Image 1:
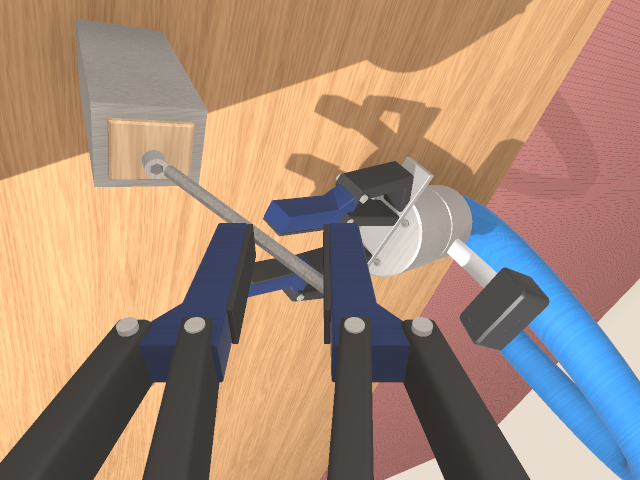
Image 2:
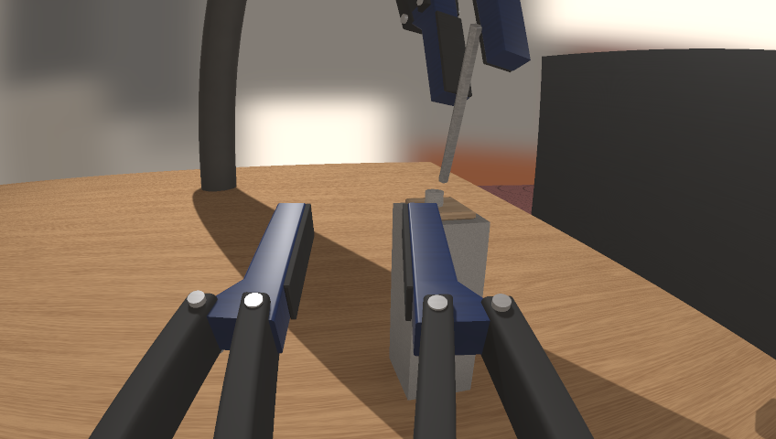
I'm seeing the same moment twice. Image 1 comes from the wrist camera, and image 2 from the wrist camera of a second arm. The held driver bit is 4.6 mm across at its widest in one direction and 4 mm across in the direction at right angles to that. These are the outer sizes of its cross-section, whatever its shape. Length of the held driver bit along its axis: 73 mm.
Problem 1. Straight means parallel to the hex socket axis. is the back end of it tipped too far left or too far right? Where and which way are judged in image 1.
right
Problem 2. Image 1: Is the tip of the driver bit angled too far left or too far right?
Too far left
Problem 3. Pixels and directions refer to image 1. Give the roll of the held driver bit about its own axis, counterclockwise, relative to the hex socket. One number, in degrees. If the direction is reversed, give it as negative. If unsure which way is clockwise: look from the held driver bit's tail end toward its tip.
+15
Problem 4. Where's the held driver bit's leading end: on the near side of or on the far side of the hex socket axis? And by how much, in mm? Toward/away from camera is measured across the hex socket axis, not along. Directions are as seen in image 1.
near side, 2 mm
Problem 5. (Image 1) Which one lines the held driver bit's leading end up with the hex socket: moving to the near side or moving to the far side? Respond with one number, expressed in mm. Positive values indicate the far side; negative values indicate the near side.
+2
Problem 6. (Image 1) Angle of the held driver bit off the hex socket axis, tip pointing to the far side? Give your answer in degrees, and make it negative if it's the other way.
-13
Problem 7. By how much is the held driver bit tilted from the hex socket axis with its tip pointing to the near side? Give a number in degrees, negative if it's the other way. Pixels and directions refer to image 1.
+13
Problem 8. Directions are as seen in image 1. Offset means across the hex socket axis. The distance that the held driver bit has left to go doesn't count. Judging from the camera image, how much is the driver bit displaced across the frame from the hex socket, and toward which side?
3 mm toward the right
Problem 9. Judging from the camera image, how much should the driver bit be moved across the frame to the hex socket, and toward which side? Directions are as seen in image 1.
3 mm toward the left
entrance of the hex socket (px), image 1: (156, 169)
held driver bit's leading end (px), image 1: (167, 170)
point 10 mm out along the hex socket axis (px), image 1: (161, 184)
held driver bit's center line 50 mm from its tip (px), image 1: (273, 248)
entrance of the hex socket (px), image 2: (434, 191)
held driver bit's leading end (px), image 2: (443, 180)
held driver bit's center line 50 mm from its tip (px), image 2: (464, 81)
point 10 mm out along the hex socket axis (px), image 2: (435, 169)
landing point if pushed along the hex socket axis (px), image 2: (442, 192)
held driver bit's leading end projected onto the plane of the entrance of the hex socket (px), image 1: (165, 162)
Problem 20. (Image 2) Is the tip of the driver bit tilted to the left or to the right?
The tip is tilted to the left.
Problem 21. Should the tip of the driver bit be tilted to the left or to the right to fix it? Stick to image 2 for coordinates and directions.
The tip should be tilted to the right.
